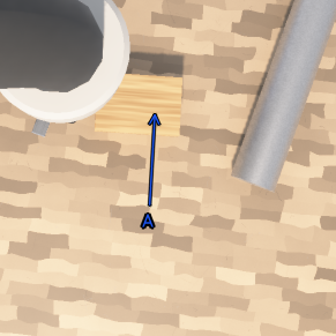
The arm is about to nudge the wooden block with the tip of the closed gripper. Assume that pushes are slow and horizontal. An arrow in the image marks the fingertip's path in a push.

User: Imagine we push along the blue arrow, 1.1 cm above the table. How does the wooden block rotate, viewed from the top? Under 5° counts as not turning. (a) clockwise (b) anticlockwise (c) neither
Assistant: b
